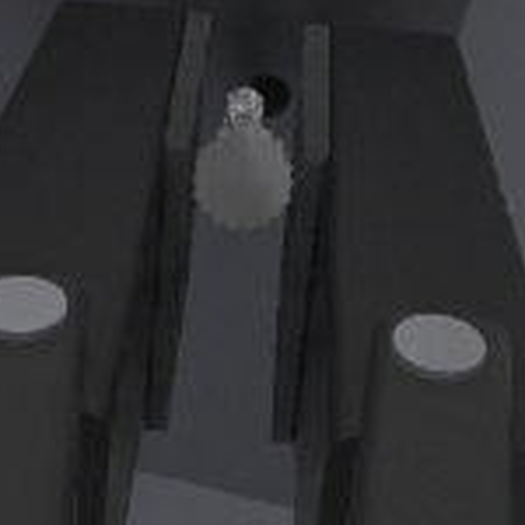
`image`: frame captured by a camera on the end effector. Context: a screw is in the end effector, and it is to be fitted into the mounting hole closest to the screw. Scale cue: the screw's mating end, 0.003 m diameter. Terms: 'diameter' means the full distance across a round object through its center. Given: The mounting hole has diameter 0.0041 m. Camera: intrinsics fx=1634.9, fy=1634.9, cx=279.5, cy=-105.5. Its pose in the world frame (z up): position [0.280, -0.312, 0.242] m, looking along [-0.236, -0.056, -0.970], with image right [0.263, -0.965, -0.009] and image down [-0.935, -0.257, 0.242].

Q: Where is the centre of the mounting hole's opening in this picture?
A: [267, 96]
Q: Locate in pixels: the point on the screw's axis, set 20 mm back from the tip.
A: [243, 167]
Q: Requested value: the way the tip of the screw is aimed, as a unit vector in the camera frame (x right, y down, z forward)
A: [-0.01, -0.10, 0.99]
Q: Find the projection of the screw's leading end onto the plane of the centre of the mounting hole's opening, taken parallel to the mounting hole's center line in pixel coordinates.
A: [246, 89]
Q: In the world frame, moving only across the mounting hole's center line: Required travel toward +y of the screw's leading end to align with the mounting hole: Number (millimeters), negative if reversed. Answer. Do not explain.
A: -2
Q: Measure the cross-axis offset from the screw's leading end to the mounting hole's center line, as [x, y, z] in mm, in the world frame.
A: [-0.2, -2.0, 0.0]
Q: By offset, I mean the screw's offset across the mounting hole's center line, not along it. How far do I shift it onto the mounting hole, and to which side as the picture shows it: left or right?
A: 2 mm to the right
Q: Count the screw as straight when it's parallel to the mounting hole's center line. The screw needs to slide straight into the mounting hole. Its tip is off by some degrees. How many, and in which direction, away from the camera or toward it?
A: 8 degrees, away from the camera.
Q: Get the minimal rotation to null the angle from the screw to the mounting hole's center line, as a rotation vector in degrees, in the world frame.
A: [1, -8, 0]
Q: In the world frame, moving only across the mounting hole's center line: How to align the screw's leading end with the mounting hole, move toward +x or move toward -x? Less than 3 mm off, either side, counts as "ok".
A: ok
